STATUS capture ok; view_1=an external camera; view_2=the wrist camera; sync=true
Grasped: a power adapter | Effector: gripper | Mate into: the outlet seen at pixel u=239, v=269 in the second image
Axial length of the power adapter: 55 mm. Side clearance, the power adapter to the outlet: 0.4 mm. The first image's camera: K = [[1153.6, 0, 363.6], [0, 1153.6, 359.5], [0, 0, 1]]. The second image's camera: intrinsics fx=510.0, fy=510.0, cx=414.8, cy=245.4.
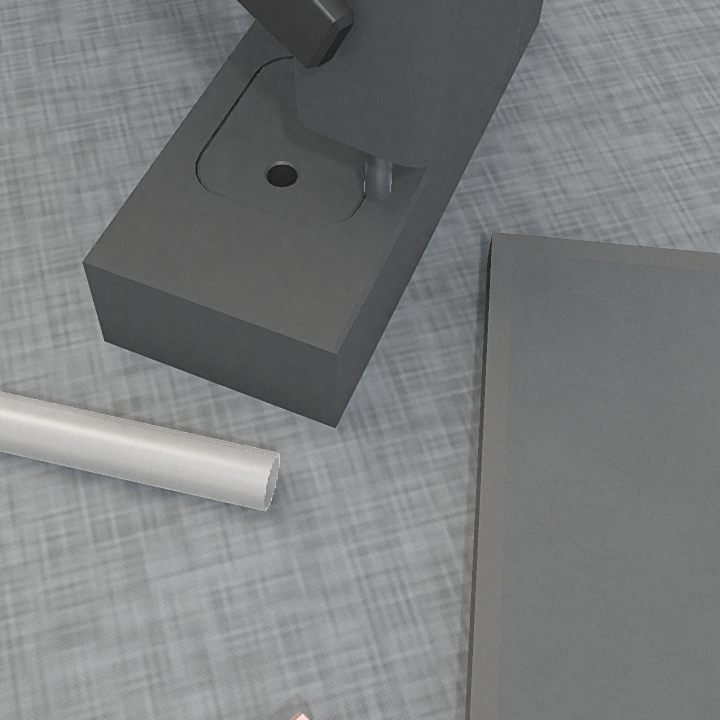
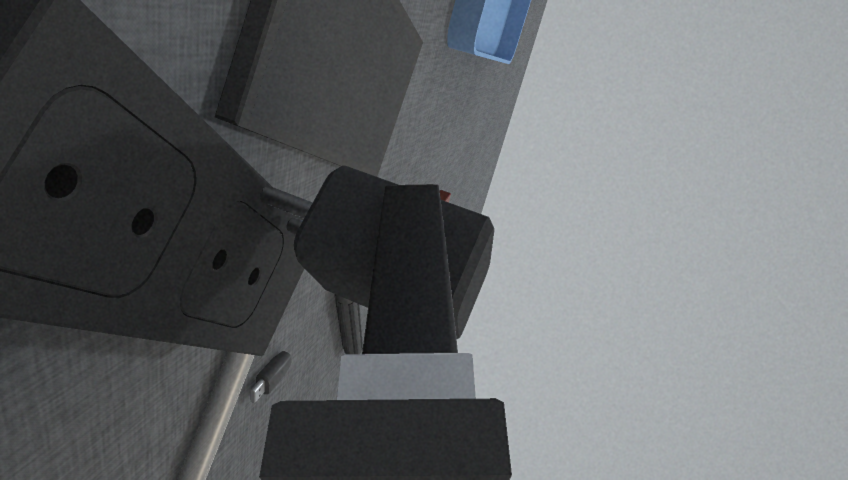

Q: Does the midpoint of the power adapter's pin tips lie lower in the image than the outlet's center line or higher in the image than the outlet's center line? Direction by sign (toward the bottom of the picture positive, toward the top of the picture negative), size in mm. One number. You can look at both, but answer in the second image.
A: -17.8
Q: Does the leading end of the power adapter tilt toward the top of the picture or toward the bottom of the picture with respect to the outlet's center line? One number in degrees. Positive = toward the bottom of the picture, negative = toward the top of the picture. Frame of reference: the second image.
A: -0.6
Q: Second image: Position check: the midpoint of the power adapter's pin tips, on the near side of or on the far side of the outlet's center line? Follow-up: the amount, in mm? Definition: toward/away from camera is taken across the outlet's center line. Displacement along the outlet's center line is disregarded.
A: Far side, 1.6 mm
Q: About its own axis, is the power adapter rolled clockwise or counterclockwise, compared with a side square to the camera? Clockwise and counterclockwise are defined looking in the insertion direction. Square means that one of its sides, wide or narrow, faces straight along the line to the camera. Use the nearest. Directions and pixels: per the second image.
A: Clockwise
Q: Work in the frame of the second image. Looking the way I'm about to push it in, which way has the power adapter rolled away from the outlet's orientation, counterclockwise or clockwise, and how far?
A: Clockwise, 5.0°.
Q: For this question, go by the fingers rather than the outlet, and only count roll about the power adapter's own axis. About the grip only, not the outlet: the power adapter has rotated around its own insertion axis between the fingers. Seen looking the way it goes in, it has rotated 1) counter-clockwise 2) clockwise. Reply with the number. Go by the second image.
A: 1
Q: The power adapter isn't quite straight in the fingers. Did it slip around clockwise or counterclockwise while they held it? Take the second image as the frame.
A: It slipped around counterclockwise, 17.4 degrees.
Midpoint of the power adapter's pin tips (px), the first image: (403, 156)
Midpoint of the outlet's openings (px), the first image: (305, 136)
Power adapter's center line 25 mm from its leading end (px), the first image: (411, 37)
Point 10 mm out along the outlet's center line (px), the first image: (304, 93)
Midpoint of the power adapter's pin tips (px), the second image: (278, 209)
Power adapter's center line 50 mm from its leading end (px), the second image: (456, 279)
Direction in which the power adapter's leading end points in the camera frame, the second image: [-0.91, -0.35, 0.22]
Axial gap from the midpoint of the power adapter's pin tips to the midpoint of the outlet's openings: 2.6 mm
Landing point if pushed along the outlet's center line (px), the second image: (269, 206)
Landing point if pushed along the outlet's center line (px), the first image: (402, 166)
